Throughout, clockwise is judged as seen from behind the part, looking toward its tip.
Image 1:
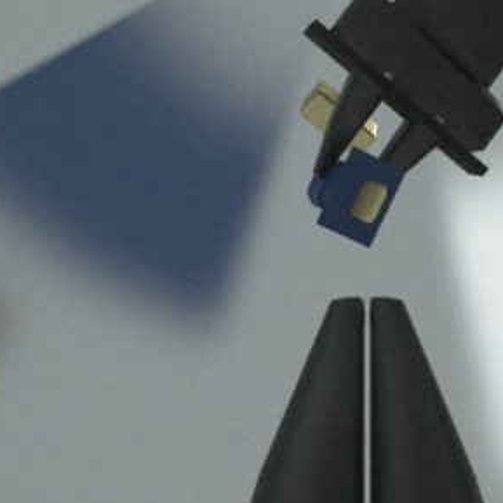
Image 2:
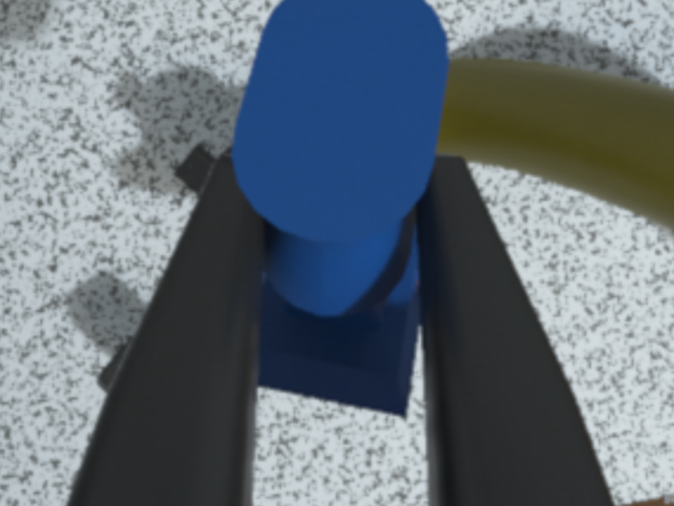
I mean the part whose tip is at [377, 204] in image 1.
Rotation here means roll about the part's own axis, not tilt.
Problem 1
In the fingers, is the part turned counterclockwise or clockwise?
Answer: clockwise

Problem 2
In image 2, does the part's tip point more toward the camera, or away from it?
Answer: away

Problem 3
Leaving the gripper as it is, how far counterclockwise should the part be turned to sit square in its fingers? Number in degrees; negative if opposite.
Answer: +11.1
